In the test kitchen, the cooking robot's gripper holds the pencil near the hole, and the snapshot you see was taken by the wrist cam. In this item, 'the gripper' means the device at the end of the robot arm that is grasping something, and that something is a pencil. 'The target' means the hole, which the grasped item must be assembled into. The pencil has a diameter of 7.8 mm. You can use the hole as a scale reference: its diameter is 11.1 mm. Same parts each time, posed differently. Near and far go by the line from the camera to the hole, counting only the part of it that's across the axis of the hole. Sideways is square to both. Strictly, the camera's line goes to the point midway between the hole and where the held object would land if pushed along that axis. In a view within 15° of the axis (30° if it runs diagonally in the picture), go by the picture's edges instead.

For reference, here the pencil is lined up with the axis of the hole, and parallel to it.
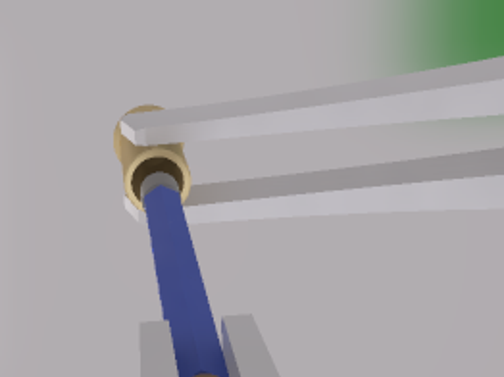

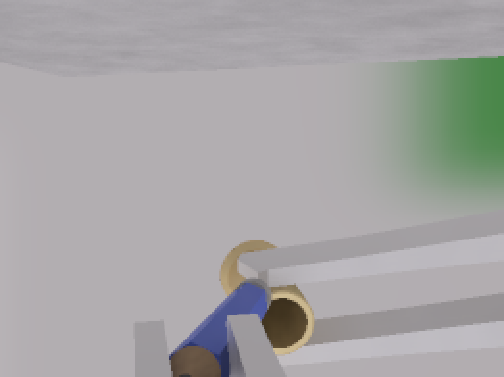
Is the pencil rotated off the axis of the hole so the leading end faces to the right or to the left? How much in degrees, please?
6° right
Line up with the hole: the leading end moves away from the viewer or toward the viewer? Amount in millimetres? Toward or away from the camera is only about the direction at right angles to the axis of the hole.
8 mm away

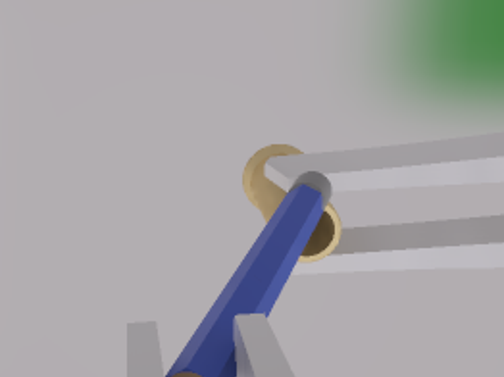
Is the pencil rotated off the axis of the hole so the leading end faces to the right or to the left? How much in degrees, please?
17° right
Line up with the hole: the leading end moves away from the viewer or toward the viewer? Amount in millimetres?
9 mm away

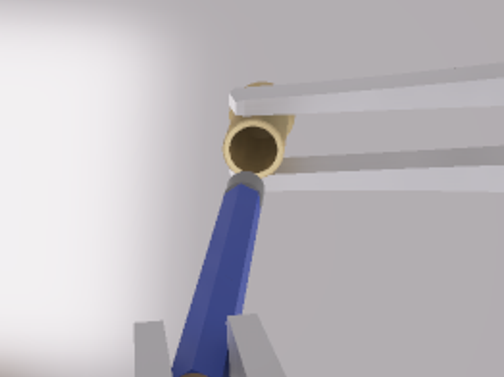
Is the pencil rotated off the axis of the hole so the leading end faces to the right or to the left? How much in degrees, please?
0°
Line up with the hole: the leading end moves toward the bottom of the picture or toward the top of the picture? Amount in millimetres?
1 mm up
